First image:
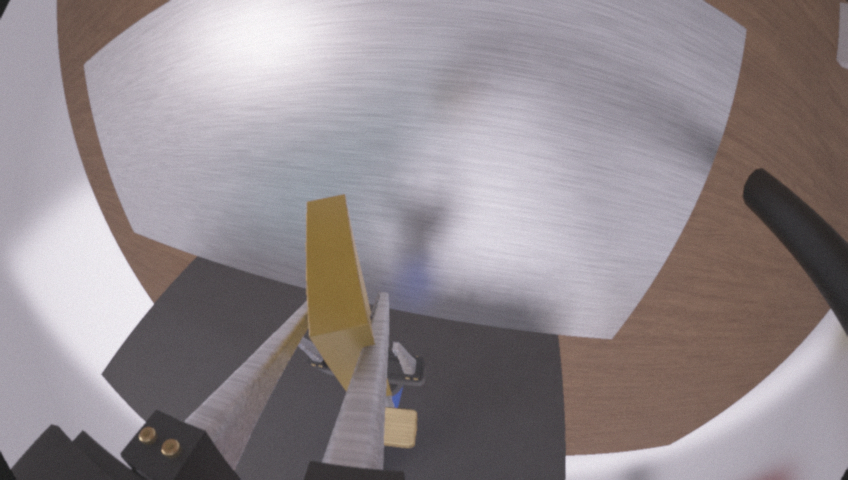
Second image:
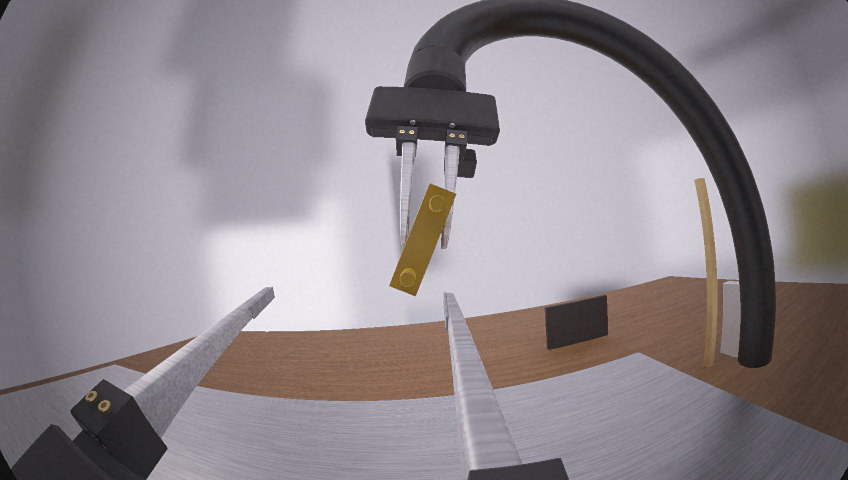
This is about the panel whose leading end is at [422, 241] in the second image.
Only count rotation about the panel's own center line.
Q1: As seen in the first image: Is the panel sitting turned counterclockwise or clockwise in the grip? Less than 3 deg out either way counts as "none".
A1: Counterclockwise

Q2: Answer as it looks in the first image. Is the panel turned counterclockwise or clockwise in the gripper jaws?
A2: Counterclockwise

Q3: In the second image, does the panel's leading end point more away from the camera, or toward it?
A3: Toward

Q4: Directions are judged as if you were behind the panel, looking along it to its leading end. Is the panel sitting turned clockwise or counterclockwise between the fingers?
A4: Counterclockwise

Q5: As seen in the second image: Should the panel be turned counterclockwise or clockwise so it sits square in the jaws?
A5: Counterclockwise
